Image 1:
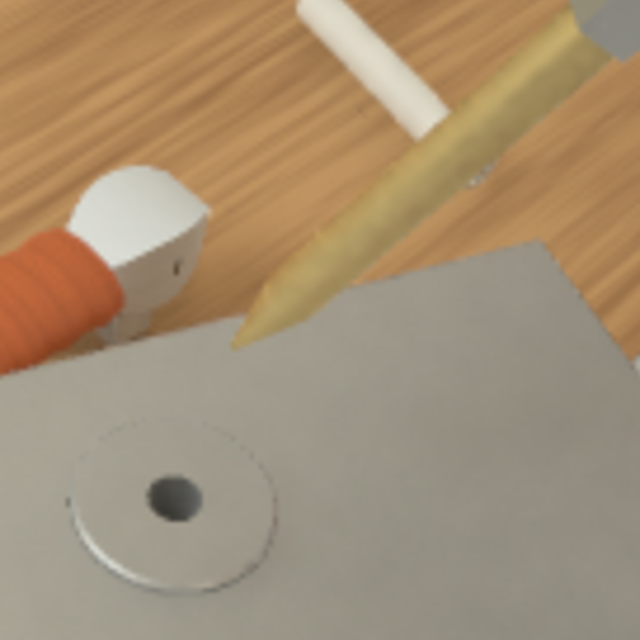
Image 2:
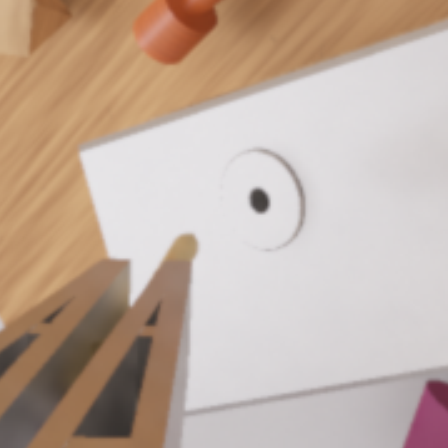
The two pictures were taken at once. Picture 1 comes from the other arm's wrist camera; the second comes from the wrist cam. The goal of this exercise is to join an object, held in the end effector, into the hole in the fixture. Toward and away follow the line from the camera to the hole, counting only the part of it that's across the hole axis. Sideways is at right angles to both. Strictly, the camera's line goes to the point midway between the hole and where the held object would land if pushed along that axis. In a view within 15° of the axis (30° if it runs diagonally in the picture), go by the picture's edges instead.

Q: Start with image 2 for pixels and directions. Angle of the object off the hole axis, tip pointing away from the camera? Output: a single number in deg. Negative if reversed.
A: 28.6
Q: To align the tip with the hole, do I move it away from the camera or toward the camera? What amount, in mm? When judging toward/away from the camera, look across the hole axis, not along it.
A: away, 1.7 mm
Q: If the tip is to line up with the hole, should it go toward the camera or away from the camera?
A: away
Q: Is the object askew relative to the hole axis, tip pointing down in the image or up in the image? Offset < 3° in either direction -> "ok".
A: up
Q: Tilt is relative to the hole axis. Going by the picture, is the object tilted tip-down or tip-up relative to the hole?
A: tip-up
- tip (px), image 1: [233, 346]
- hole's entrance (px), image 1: [174, 498]
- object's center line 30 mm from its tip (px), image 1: [540, 76]
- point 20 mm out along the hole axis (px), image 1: [209, 348]
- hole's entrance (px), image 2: [259, 200]
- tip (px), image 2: [192, 234]
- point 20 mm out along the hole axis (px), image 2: [184, 232]
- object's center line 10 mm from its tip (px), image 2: [181, 253]
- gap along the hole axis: 20.2 mm
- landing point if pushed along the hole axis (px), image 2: [267, 201]
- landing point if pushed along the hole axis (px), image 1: [195, 498]
